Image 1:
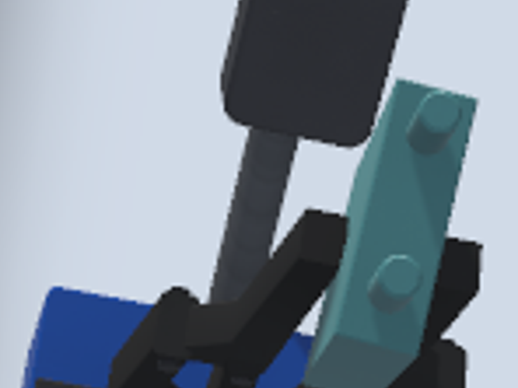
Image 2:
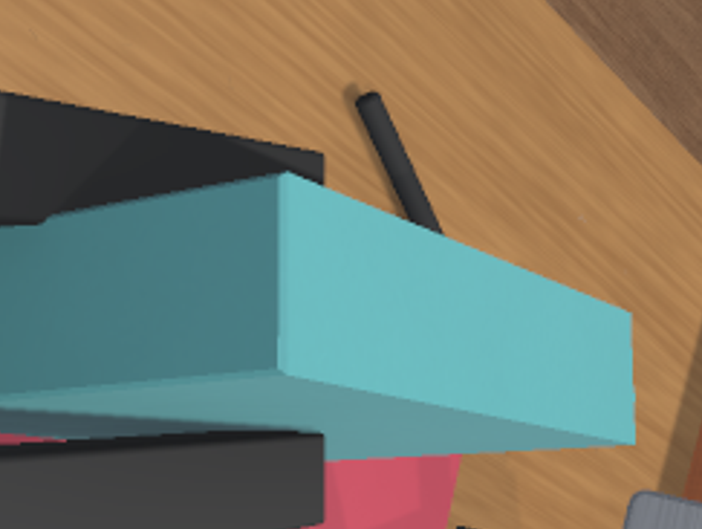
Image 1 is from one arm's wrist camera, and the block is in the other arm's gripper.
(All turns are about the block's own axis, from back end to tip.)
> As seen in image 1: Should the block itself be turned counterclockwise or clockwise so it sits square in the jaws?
counterclockwise

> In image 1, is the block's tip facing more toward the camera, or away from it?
toward
